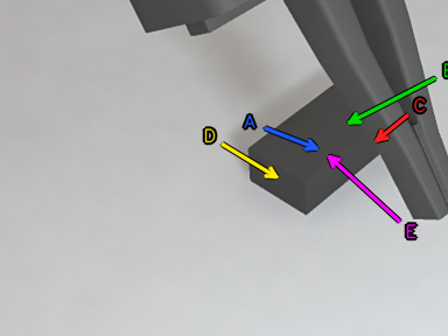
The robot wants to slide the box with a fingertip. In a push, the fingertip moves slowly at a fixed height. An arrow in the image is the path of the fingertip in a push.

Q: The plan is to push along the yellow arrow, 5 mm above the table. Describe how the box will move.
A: It slides, and turns counterclockwise by about 20° (seen from above).
